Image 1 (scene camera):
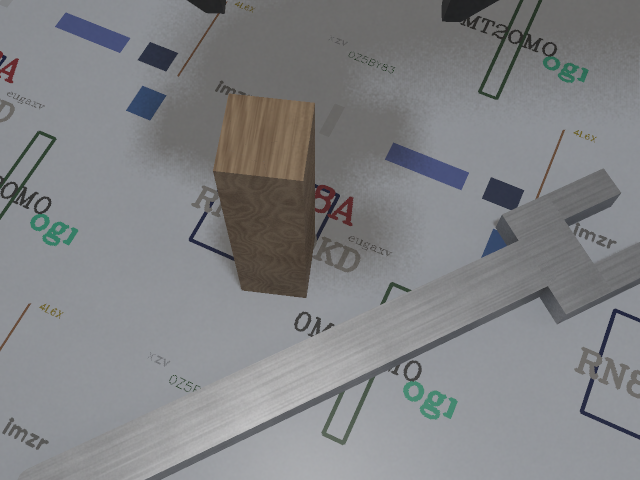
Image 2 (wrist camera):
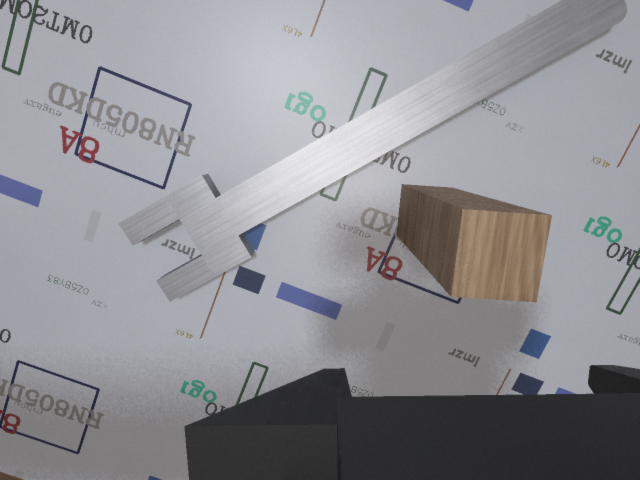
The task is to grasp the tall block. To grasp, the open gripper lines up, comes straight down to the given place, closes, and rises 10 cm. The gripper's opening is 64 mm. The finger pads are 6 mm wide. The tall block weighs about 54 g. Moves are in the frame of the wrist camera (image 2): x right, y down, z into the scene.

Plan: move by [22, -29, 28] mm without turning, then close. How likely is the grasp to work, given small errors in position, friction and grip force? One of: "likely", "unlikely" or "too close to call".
too close to call
